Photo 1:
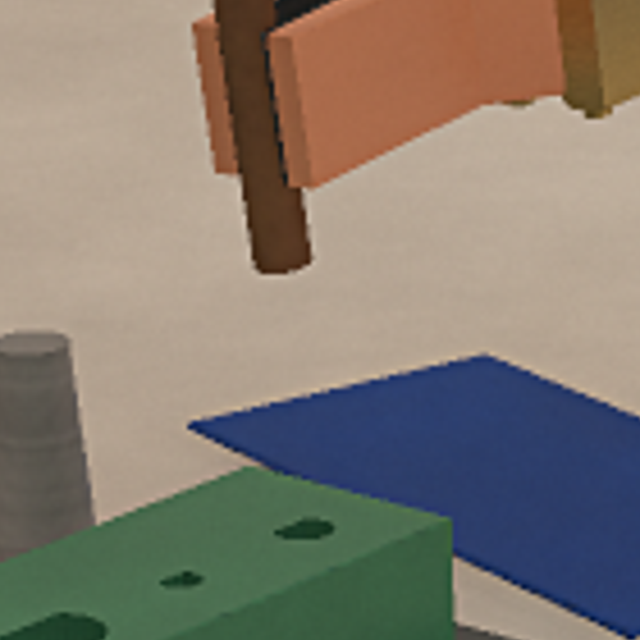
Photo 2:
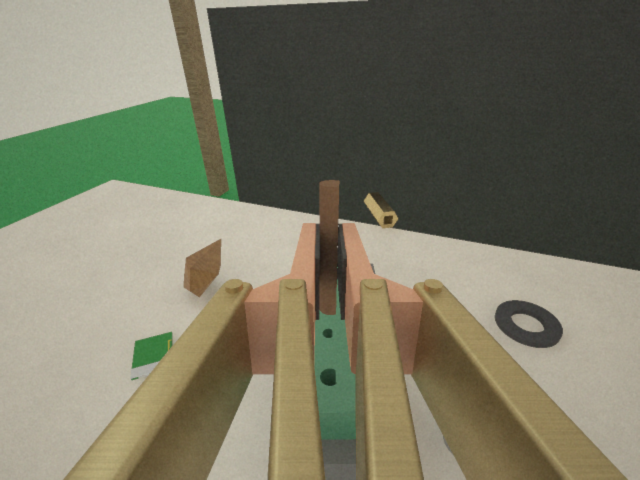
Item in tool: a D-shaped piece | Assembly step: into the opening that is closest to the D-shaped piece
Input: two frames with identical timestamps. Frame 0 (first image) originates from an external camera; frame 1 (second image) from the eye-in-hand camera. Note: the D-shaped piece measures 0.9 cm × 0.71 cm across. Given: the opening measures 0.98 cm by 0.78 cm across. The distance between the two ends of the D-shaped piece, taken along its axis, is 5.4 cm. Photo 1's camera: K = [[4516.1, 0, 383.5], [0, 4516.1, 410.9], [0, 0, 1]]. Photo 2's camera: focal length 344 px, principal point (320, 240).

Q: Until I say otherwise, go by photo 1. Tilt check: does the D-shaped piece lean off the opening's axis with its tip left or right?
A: Right
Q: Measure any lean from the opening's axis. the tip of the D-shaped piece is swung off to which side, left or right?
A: right
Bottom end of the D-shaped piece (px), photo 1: (283, 262)
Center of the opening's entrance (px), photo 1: (303, 529)
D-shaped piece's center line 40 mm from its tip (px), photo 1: (244, 11)
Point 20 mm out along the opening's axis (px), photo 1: (299, 406)
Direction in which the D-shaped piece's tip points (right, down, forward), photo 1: [0.13, 0.91, 0.39]
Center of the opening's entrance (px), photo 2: (329, 376)
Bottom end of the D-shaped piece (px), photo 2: (330, 308)
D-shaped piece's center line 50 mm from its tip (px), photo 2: (331, 194)
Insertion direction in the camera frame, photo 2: [0.03, 0.84, 0.54]
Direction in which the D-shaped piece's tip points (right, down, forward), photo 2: [0.00, 0.91, 0.42]
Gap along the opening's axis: 43.2 mm
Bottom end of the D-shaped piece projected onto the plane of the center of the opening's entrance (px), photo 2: (331, 373)
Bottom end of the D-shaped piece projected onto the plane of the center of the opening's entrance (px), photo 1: (291, 532)
